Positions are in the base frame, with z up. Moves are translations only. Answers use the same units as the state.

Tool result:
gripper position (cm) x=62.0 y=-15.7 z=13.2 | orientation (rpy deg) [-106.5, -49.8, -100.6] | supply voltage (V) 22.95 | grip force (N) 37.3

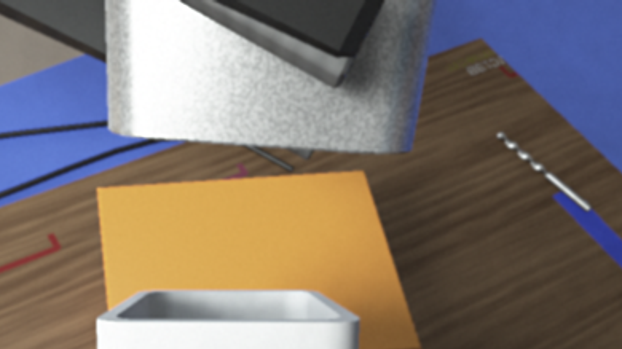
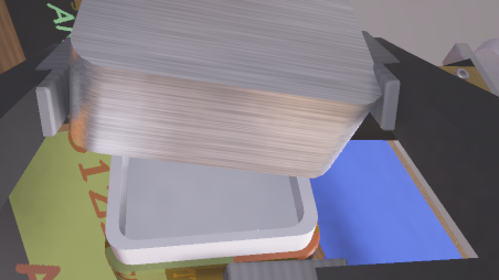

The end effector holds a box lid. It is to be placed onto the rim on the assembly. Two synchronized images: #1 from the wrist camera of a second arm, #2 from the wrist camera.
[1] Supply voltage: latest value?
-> 22.95 V

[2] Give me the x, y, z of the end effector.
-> x=62.0 y=-15.7 z=13.2
